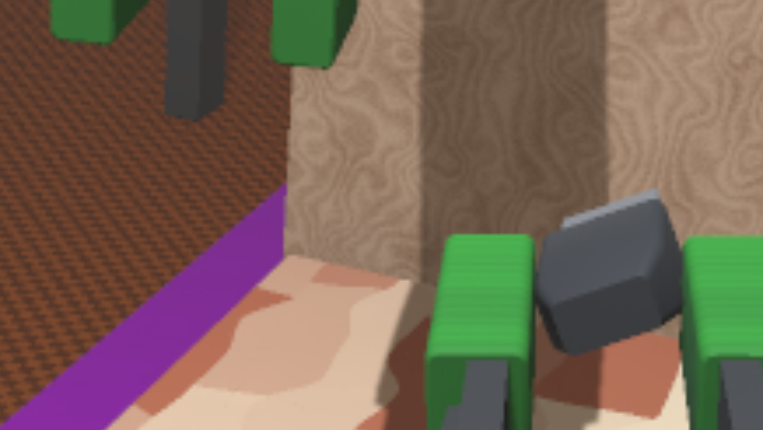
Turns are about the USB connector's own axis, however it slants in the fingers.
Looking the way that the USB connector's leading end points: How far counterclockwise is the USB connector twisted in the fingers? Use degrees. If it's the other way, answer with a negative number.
20

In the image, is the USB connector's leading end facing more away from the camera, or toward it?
away

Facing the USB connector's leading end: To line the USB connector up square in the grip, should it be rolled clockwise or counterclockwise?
counterclockwise

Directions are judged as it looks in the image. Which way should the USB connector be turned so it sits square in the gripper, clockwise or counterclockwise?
clockwise

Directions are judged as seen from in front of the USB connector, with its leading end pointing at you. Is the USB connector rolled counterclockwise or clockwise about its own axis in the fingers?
clockwise
